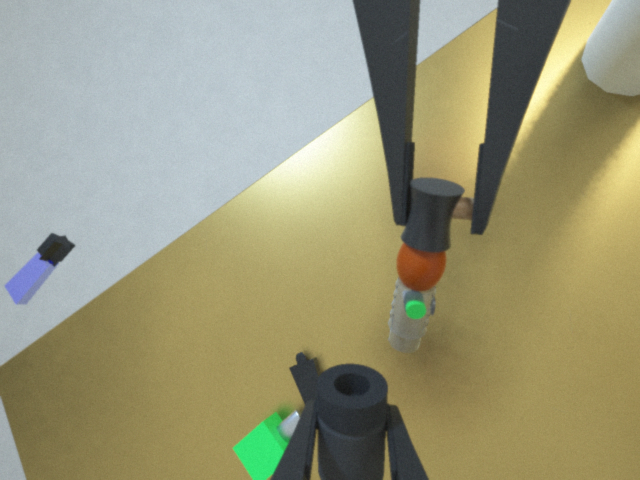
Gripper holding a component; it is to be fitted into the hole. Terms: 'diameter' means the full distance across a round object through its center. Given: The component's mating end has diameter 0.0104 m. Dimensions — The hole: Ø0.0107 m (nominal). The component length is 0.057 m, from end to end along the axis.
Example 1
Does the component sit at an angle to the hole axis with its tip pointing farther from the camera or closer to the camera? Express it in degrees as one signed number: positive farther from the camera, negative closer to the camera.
11
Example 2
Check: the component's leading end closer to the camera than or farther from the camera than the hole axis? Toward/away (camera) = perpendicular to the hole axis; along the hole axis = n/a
farther
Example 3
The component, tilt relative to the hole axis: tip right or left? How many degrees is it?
left, 6°
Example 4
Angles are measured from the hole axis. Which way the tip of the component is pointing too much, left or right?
It points too much to the left.
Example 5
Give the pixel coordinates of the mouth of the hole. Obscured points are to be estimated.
(351, 384)
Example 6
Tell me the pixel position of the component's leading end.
(403, 342)
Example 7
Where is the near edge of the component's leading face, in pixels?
(403, 352)
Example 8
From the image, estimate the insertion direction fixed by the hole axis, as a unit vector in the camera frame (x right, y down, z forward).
[0.01, 0.96, 0.28]
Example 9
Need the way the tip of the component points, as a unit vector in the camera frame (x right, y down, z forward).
[-0.06, 0.88, 0.46]
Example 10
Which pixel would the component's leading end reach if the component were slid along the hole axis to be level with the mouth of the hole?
(403, 345)
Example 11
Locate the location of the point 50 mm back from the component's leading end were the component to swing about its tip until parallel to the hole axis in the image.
(411, 199)
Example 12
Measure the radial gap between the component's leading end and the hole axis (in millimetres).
28 mm
